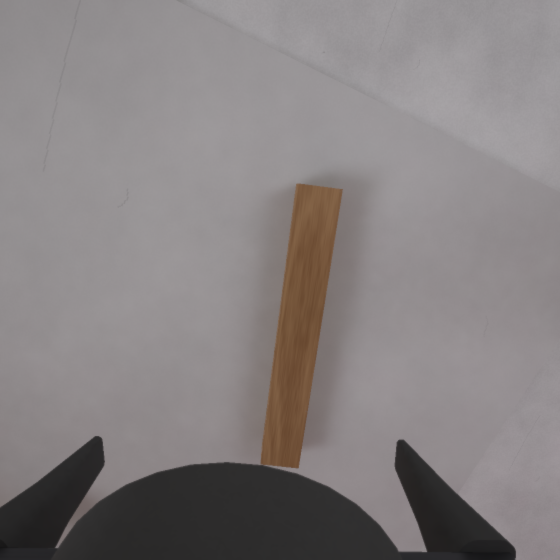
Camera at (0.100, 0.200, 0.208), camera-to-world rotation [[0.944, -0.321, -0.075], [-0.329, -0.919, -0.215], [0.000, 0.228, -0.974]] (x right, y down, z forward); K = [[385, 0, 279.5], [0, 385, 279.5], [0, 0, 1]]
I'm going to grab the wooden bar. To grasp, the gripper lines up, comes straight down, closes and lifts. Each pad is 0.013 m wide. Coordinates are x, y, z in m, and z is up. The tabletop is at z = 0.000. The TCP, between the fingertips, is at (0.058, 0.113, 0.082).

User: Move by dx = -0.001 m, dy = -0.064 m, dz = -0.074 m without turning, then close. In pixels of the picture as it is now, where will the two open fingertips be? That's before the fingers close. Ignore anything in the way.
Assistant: (203, 457) and (385, 459)

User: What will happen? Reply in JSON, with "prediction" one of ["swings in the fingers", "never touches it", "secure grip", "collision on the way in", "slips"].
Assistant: {"prediction": "secure grip"}

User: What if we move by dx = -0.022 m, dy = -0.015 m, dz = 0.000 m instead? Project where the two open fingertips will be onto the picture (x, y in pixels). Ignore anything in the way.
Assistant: (67, 498) and (349, 501)

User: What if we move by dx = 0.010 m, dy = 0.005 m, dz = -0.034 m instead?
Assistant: (152, 385) and (392, 388)

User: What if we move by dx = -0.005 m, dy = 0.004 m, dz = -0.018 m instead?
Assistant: (109, 418) and (369, 420)

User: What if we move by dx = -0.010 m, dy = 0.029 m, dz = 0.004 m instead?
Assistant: (38, 398) and (350, 401)

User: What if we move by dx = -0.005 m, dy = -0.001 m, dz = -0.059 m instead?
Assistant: (145, 380) and (353, 383)

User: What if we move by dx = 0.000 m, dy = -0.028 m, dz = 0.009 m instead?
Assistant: (125, 530) and (423, 533)

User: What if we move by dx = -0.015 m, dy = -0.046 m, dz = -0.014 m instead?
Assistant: (132, 525) and (381, 527)
